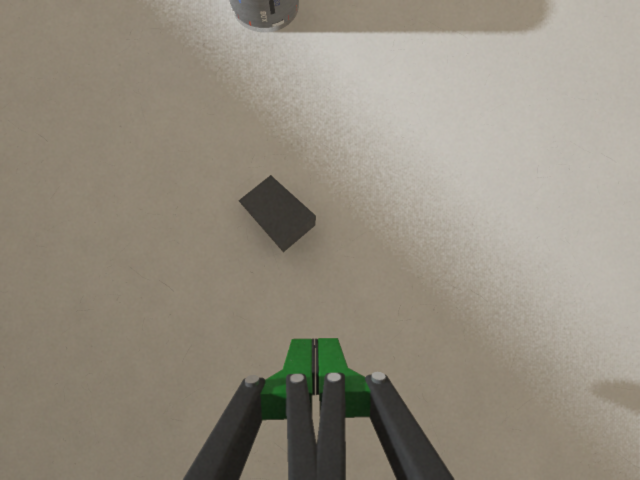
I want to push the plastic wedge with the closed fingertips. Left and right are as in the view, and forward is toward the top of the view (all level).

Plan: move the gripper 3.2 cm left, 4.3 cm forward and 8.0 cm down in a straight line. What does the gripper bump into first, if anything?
Nothing
